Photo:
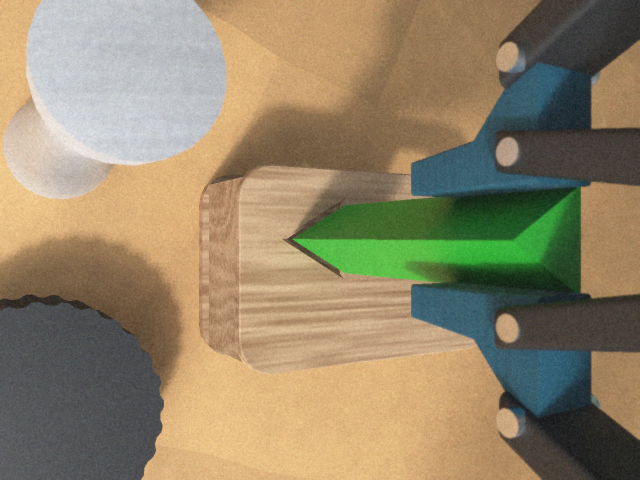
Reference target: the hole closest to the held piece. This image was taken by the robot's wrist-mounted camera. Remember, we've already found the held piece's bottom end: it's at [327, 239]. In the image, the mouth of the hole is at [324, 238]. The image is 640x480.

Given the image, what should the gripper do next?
It's lined up and straight, so guide it straight in.
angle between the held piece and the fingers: 1°
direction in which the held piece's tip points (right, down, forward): [-0.50, 0.00, 0.87]
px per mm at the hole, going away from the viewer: 3.1
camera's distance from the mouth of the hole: 16.3 cm
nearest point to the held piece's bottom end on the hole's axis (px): [328, 238]
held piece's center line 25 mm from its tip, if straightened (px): [381, 239]
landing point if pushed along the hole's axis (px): [324, 239]
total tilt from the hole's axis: 0°
